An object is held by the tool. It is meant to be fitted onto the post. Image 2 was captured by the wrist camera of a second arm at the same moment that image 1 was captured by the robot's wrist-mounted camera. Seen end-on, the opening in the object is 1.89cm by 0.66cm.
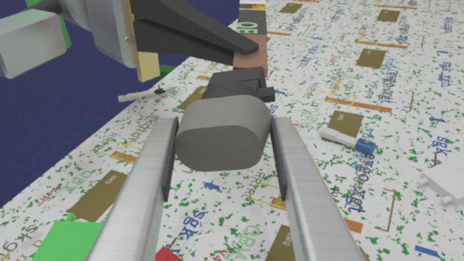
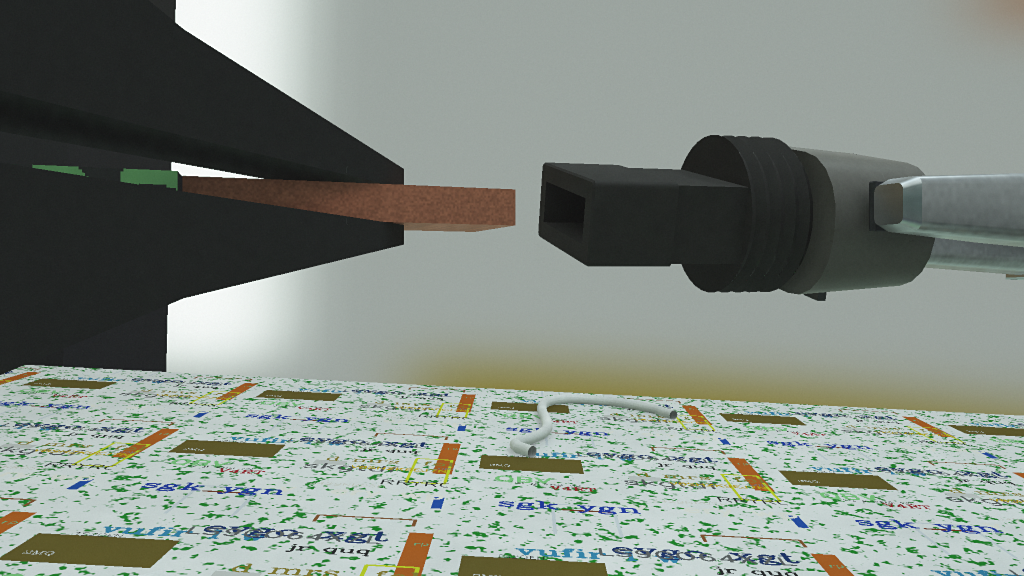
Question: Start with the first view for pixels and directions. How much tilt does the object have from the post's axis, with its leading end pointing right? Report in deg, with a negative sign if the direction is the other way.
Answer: +6.4
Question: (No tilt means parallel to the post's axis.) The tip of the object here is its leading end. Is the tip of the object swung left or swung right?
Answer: It's swung right.
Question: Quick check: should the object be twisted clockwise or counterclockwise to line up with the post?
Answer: clockwise
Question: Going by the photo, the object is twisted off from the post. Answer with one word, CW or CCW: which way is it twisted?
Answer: CCW
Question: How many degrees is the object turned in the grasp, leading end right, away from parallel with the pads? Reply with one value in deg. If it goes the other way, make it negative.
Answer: +10.8
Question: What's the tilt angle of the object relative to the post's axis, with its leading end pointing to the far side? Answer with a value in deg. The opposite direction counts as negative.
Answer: 0.0
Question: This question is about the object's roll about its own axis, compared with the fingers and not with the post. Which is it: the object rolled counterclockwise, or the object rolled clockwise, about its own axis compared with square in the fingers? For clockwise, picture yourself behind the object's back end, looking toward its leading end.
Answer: counterclockwise
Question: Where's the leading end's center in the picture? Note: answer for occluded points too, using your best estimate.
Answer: (239, 80)
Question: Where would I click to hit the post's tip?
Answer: (250, 72)
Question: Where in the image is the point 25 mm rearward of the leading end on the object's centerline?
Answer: (231, 107)
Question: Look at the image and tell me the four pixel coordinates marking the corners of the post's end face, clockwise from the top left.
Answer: (232, 67), (268, 68), (267, 77), (232, 76)
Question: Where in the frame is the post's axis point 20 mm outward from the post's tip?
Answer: (249, 92)
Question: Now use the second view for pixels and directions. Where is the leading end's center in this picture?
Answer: (563, 210)
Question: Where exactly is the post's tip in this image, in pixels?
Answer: (493, 211)
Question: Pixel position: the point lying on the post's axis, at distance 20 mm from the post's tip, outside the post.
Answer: (609, 215)
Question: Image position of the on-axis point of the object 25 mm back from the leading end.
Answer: (711, 213)
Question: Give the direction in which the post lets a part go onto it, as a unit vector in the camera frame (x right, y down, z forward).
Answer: [-0.93, 0.00, -0.37]
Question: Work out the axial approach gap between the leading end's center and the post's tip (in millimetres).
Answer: 9
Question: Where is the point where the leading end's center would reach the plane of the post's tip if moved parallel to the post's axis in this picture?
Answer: (505, 209)
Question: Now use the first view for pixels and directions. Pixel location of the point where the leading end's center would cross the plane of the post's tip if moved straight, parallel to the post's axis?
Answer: (240, 72)
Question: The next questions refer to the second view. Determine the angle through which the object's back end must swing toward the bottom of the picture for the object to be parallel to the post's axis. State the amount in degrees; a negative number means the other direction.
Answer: +0.7
